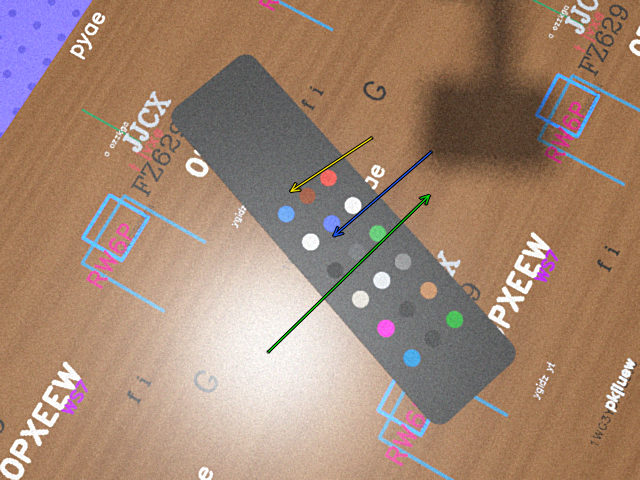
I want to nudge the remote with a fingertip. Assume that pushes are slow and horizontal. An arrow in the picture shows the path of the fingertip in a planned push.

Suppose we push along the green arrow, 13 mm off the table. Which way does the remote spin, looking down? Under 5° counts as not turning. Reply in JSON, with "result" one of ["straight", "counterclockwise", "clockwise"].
{"result": "counterclockwise"}
